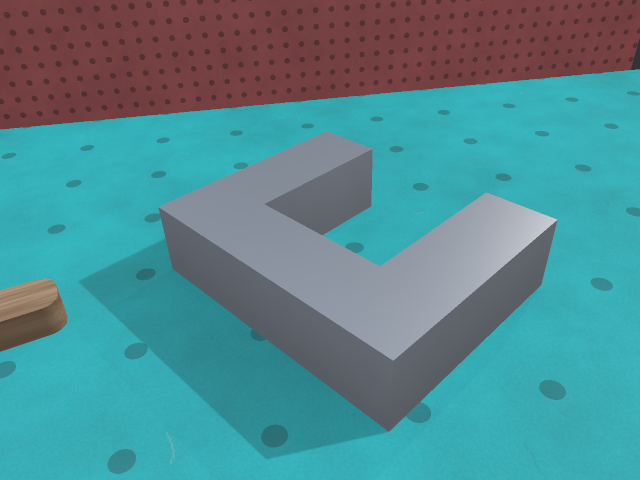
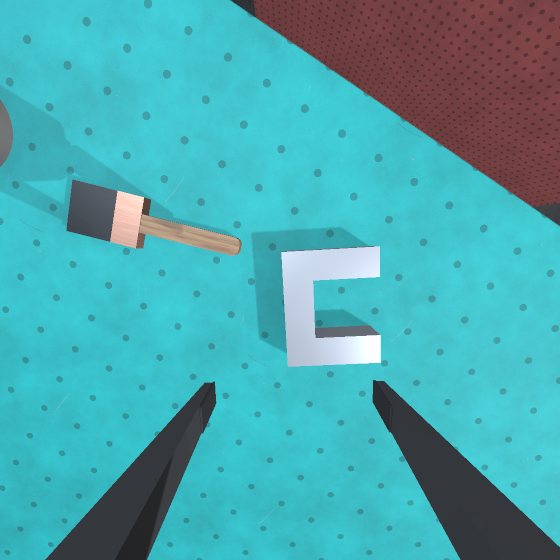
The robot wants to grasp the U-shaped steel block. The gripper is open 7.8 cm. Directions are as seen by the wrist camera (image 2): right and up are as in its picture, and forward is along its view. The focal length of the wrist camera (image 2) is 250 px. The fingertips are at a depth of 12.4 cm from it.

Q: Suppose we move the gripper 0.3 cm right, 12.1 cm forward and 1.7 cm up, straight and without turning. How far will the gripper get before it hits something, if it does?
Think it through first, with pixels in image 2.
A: Path of the gripper's tip: (293, 391) to (289, 318)
Height above the table: 14.3 cm to 2.1 cm
Nothing is in the way.
Answer: All the way
